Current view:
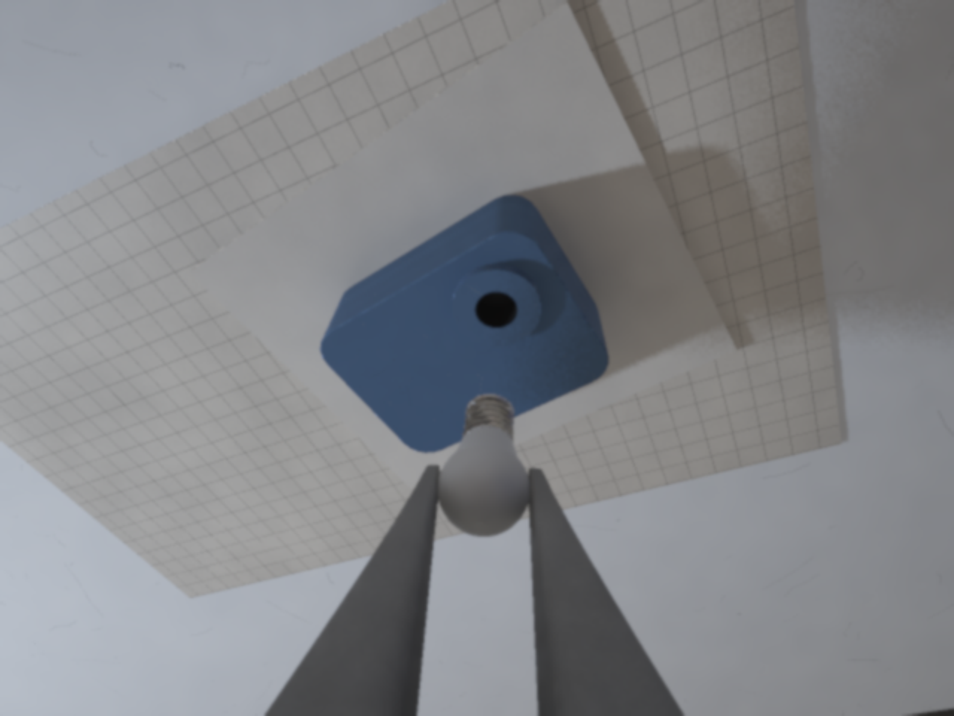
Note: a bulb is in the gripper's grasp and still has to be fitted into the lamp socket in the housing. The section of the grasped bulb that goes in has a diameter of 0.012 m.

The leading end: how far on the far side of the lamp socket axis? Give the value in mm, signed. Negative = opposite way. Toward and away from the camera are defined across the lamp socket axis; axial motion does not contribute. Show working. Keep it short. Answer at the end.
Leading end at (490, 411), lamp socket at (496, 310)
Gap along the axis ≈ 39.4 mm
Pushed straight in, it lands at (494, 324)
Its miss has a component of 14.1 px away from the camera
Scale that way ≈ 2.87 px/mm
Offset = 14.1 / 2.87 = 4.9 mm
So: 4.9
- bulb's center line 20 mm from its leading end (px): (485, 472)
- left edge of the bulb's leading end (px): (467, 410)
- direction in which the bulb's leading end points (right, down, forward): [0.08, -0.59, 0.81]
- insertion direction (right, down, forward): [0.05, -0.59, 0.81]
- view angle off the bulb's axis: 41°
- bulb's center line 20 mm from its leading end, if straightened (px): (487, 472)
